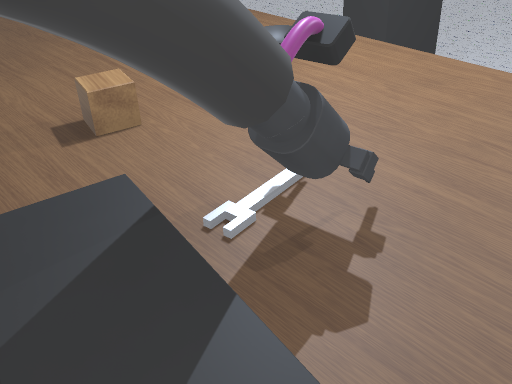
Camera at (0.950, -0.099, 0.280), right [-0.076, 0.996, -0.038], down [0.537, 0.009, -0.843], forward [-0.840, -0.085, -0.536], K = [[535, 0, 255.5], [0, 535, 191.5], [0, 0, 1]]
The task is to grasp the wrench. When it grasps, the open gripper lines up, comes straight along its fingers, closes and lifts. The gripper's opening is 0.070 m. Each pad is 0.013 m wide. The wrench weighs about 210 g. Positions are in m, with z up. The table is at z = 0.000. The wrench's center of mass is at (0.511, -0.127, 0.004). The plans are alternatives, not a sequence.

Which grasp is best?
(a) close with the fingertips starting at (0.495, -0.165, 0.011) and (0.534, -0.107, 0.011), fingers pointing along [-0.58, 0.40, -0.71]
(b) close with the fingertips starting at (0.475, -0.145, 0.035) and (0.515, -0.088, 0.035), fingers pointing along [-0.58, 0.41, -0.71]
(a)

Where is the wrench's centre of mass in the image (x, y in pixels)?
(273, 187)

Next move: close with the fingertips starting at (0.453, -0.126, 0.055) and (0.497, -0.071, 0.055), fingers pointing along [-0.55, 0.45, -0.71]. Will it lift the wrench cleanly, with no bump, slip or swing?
No

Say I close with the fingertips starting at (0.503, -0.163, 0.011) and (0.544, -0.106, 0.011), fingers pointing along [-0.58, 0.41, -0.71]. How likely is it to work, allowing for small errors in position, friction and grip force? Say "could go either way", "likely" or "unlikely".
could go either way
